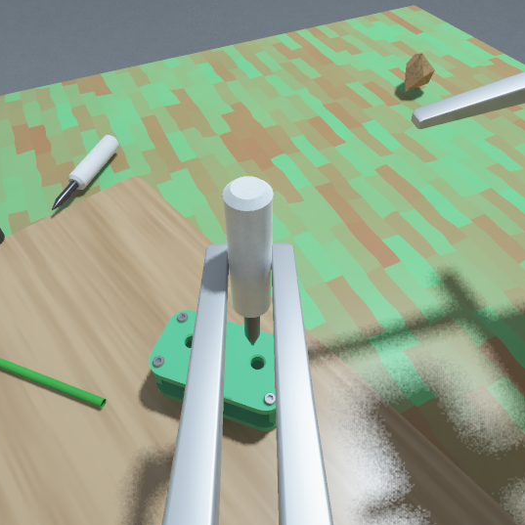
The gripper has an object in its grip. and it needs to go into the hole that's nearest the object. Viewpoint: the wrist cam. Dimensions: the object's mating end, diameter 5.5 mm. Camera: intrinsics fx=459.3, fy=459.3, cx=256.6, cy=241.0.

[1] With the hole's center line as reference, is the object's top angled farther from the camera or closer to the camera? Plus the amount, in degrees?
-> 0°

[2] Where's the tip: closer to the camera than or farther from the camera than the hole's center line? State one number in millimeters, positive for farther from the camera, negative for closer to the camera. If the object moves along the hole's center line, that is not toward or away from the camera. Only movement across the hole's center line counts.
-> -8.8

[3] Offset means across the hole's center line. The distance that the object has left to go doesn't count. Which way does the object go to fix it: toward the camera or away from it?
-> Away from the camera, 8.8 mm.

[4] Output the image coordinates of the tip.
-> [252, 344]

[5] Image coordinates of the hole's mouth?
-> [257, 362]

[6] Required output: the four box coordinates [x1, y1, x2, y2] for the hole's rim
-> [250, 355, 264, 368]

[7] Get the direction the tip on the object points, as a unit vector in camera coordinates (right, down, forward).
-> [0.01, 0.68, 0.74]

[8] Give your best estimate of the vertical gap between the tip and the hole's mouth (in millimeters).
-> 30.3

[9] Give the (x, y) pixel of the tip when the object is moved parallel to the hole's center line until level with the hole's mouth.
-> [253, 381]

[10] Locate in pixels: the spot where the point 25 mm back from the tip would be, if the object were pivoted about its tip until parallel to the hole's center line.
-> [251, 306]
